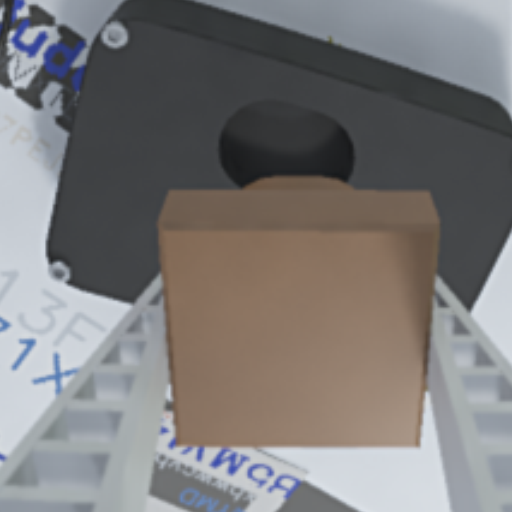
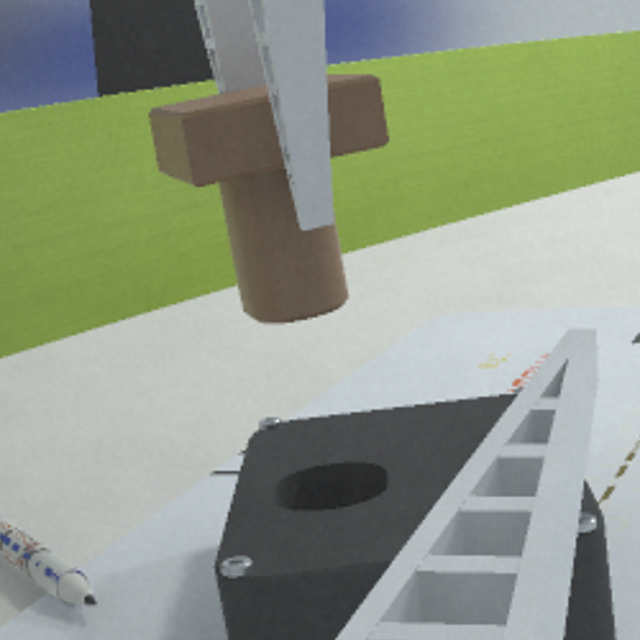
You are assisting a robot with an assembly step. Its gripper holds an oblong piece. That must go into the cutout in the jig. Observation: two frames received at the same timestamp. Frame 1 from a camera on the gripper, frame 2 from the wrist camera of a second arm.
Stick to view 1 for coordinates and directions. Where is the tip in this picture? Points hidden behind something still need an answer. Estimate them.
(299, 224)

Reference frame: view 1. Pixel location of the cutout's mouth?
(286, 154)

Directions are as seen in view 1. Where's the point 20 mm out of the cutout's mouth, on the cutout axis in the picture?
(286, 189)

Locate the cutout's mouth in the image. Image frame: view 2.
(331, 485)

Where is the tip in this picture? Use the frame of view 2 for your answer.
(296, 308)

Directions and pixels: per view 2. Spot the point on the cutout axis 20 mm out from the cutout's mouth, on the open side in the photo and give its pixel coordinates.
(318, 398)

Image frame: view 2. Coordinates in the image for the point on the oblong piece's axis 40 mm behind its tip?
(263, 125)

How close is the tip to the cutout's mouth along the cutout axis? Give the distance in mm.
40.0 mm

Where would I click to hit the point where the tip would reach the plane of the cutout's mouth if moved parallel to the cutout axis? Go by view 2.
(320, 484)

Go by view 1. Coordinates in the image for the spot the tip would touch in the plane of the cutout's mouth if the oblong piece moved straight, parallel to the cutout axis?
(298, 147)

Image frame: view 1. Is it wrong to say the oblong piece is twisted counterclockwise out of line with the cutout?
No

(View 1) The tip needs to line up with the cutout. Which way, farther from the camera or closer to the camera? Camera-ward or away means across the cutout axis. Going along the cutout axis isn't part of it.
farther

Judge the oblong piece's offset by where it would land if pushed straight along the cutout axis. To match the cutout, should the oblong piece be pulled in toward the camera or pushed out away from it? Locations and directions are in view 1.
Pushed out

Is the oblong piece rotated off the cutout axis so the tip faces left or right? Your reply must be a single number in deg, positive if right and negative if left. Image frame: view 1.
1

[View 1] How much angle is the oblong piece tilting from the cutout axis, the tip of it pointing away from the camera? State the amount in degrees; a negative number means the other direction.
4

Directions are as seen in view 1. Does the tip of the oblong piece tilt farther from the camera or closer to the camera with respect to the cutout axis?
farther

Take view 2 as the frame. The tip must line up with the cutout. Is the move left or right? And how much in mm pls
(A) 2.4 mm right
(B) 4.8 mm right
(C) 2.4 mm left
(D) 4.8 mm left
A

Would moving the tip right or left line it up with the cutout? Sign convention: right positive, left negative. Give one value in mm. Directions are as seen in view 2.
2.4
